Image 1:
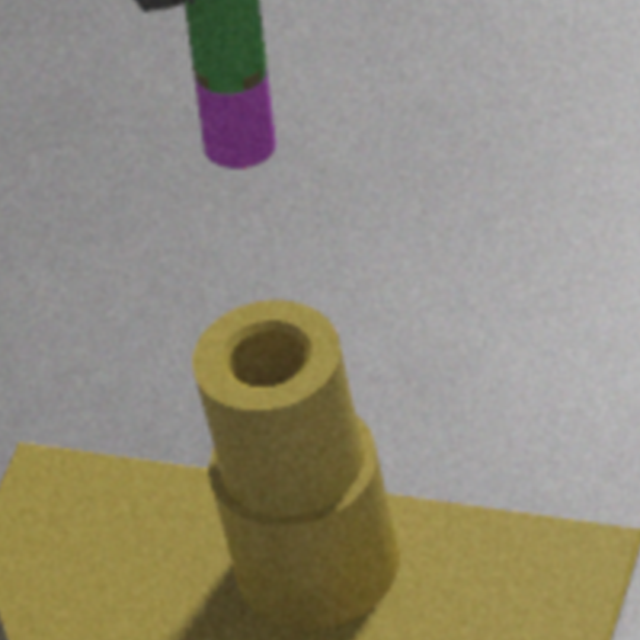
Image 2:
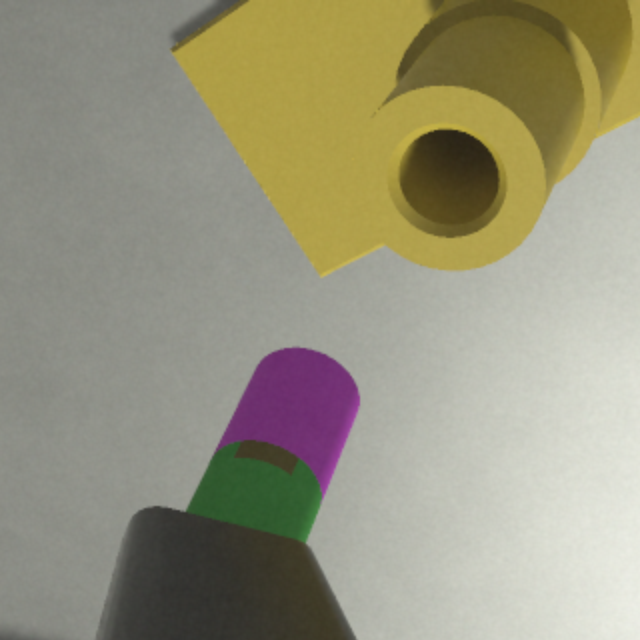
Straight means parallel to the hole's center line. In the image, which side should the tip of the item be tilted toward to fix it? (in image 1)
Right
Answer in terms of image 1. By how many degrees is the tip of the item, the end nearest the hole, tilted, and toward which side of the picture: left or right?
5° to the left
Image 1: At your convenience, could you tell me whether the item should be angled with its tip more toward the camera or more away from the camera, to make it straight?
Away
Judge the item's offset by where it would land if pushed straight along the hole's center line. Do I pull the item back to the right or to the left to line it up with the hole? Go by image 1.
left
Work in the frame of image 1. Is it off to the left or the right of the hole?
right
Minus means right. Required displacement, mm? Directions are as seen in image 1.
3.4 mm
